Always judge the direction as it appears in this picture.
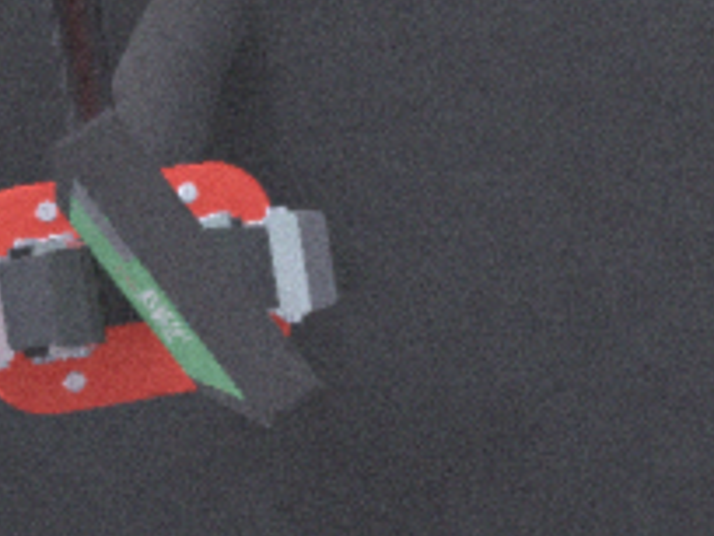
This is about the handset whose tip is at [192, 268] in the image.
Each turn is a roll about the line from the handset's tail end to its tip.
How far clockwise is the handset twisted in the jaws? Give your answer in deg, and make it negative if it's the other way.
-27
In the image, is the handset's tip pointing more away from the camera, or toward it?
toward
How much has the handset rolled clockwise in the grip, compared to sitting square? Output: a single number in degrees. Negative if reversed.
-27
